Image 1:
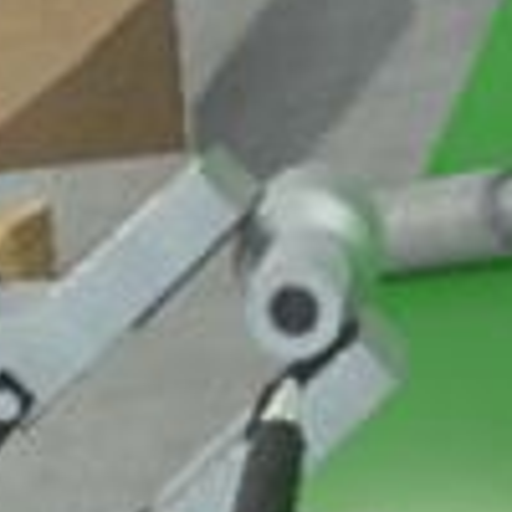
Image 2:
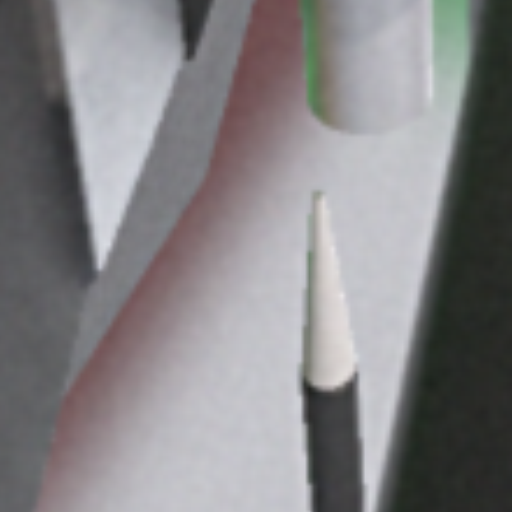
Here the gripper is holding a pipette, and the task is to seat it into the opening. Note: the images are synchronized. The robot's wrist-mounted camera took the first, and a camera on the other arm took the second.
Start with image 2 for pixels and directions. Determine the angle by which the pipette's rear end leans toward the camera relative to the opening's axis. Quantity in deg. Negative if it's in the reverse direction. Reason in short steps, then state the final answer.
Tip at (317, 194)
30 mm back along its center line: (330, 396)
If it were straight, that would be at (333, 399)
The difference has a component of 2.7 px away from the camera
At about 7.44 px/mm, that's 2.7 / 7.44 = 0.4 mm
Its rear end leans asin(0.4 / 30) = 1° that way, so its tip points toward the camera
Answer: -1
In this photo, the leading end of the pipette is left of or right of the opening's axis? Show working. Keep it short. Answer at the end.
Tip at (317, 194), opening at (370, 93)
Gap along the axis ≈ 9.0 mm
Pushed straight in, it lands at (312, 125)
Its miss has a component of 59.6 px left
Scale that way ≈ 10.15 px/mm
Offset = 59.6 / 10.15 = 5.9 mm
Answer: Left
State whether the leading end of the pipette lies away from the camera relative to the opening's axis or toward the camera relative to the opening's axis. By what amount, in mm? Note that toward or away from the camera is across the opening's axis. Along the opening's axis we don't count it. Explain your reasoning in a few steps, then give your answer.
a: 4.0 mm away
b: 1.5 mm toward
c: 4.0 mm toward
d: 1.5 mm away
Image 2: tip at (317, 194), opening at (370, 93)
Image 1: tip at (290, 382), opening at (293, 311)
Let g be the gap along the axis, d the offset away from image 2's camera, and s the offset to the right in image 2
s ≈ -5.9 mm
In image 2 it looks 9.7 mm out along the axis: 0.78 g - 0.63 d - 0.02 s = 9.7
In image 1 it looks 2.2 mm across the axis (right is positive): 0.61 d - 0.79 s = 2.2
Solving: g = 9.0 mm, d = -4.0 mm
Answer: c
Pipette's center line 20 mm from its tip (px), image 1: (281, 428)
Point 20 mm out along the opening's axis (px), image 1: (282, 348)
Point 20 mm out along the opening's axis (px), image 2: (377, 240)
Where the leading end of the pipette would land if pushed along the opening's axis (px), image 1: (295, 364)
